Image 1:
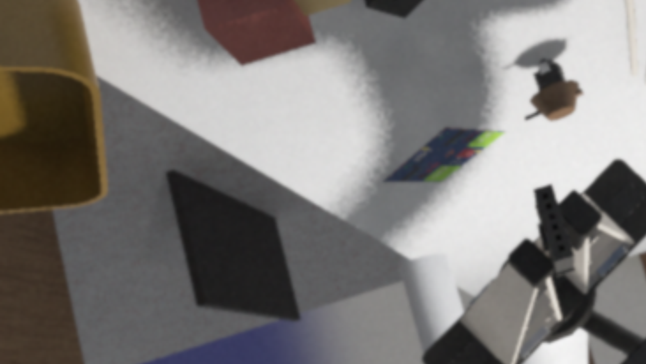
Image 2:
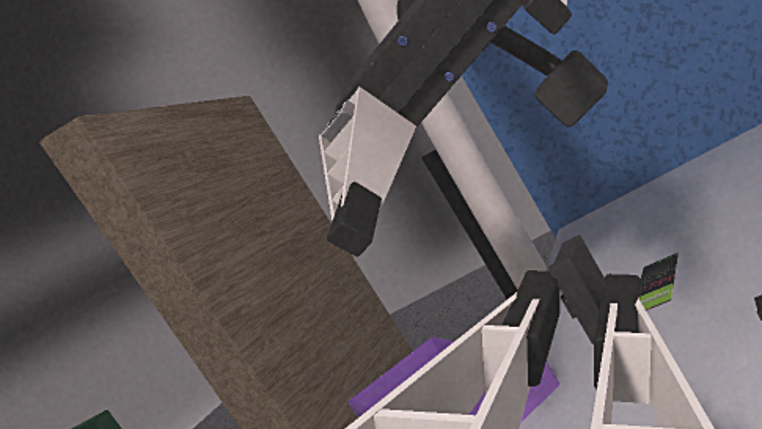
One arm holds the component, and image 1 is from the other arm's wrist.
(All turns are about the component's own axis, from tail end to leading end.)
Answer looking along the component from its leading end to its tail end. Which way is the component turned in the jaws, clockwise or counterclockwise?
clockwise

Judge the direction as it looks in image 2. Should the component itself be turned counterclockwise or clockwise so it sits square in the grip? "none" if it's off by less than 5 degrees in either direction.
clockwise

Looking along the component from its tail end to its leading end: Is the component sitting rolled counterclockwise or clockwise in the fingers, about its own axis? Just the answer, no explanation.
counterclockwise

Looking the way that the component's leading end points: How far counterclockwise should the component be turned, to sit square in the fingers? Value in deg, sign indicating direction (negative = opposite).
-29.3
